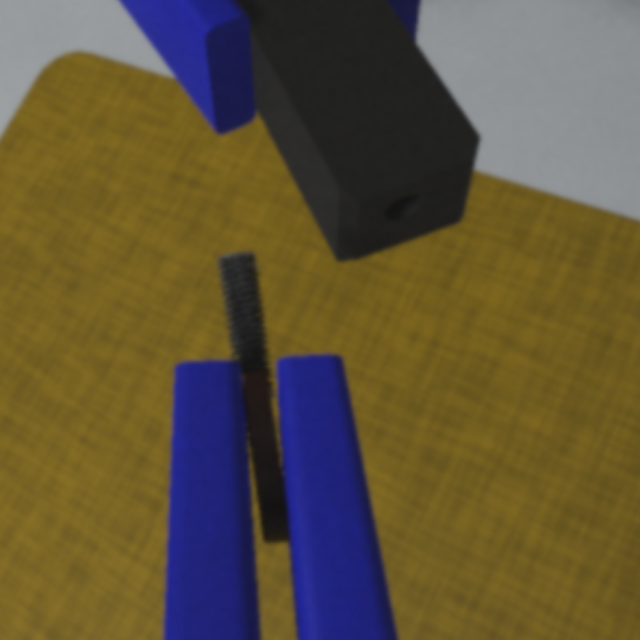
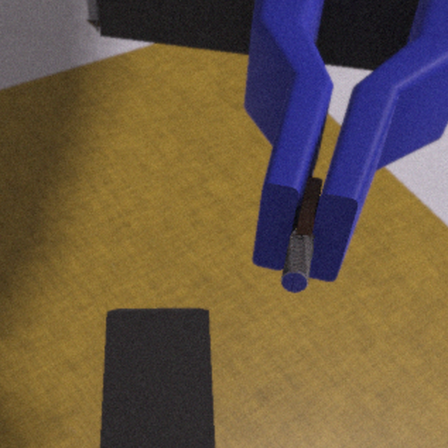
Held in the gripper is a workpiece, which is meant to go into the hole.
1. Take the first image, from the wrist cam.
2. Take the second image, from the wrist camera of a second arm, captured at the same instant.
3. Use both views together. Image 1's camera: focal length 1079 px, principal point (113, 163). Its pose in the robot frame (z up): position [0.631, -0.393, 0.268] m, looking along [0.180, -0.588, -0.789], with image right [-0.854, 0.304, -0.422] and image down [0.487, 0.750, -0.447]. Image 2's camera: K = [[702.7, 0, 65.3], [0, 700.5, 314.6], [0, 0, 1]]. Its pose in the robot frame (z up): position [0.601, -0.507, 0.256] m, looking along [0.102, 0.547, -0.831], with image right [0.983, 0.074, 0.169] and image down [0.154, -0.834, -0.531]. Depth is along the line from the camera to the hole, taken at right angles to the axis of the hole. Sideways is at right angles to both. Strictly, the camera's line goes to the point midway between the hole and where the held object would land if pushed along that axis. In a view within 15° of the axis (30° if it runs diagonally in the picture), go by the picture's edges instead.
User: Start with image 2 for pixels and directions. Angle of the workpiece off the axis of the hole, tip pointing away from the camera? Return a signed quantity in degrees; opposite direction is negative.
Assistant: -21
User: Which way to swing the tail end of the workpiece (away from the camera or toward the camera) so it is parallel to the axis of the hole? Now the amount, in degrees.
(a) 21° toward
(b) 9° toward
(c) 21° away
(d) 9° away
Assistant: a
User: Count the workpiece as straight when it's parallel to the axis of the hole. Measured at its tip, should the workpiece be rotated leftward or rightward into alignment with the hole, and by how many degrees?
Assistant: Rightward, 12°
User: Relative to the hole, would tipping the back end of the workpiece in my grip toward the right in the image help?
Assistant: No
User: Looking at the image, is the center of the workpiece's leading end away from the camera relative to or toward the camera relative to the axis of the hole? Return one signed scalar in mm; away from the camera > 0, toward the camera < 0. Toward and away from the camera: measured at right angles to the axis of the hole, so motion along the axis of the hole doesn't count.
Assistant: -5.1
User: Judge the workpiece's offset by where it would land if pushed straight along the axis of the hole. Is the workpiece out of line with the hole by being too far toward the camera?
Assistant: Yes
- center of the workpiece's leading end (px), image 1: (236, 256)
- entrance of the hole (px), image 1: (403, 207)
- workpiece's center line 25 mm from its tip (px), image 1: (274, 528)
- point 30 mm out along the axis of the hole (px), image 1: (561, 473)
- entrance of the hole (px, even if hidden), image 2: (165, 323)
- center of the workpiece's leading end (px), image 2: (294, 282)
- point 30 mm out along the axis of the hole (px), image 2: (164, 185)
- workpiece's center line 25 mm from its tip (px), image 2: (308, 205)
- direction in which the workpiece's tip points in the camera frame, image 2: [-0.34, 0.58, -0.74]
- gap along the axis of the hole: 2.5 mm
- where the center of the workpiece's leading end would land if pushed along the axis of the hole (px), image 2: (296, 296)
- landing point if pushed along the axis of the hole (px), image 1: (226, 235)
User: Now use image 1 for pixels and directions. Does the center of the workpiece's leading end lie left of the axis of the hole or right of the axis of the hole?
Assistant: left
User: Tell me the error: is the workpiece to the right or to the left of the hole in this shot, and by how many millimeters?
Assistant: To the left, 16.8 millimeters
